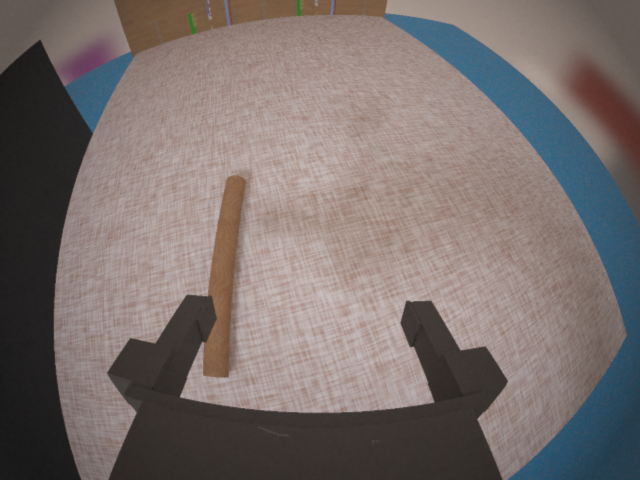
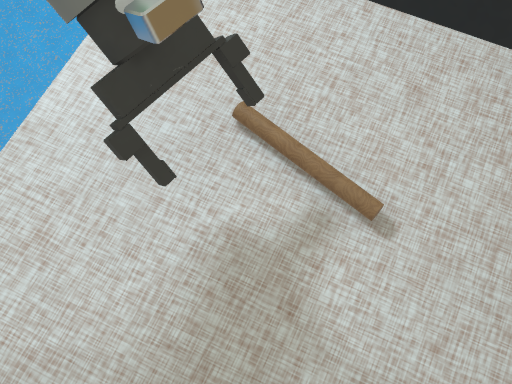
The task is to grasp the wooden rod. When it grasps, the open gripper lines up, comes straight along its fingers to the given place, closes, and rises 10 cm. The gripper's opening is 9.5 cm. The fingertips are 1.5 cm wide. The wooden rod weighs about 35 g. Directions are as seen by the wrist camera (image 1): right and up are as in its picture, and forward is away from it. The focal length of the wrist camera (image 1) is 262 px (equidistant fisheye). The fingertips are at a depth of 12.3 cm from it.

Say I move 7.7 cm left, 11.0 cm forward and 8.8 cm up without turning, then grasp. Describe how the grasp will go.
It slips out of the fingers as they lift.

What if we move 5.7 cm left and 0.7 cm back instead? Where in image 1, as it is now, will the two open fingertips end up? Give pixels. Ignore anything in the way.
(122, 300) and (288, 318)

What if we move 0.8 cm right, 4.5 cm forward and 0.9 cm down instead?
(252, 304) and (393, 306)

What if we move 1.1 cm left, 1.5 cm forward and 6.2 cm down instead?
(217, 392) and (369, 398)

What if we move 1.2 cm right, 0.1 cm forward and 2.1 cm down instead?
(239, 346) and (420, 346)

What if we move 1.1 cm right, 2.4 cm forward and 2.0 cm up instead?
(246, 264) and (409, 267)

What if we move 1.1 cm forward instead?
(222, 302) and (396, 306)

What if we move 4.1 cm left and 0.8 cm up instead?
(149, 286) and (322, 298)

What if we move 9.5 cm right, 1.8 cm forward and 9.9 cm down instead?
(381, 435) and (493, 411)
